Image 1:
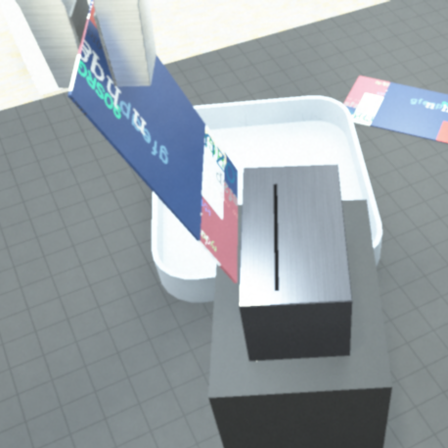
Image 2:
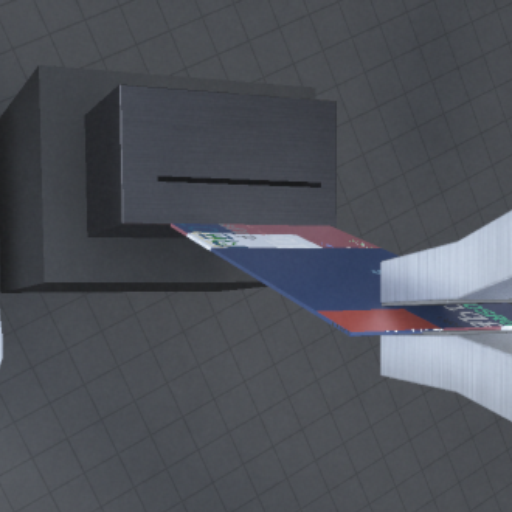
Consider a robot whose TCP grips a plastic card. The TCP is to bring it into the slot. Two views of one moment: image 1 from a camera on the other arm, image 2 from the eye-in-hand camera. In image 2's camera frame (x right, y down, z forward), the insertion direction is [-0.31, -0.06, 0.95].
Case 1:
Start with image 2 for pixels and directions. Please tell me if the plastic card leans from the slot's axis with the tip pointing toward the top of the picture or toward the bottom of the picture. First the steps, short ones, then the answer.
Tip at [253, 226]
50 mm back along its center line: [354, 277]
If it were straight, that would be at [354, 200]
The difference has a component of 74.5 px toward the bottom of the picture
At about 4.17 px/mm, that's 74.5 / 4.17 = 17.9 mm
Its tail end leans asin(17.9 / 50) = 21° that way, so its tip points toward the top of the picture
Final answer: Up
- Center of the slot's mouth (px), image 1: [276, 234]
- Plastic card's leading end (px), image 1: [236, 223]
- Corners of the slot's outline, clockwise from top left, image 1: [273, 185], [277, 185], [279, 289], [274, 289]
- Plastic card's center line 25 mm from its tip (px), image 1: [202, 179]
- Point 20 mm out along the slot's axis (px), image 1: [272, 195]
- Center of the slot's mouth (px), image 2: [242, 182]
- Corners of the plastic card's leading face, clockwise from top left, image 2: [174, 223], [326, 225], [325, 228], [174, 226]
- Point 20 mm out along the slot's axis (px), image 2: [275, 169]
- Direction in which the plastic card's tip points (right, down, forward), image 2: [-0.35, -0.41, 0.84]
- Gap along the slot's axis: 6.5 mm
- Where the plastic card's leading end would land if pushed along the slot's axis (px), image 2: [242, 228]
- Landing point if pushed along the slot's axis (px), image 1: [238, 236]
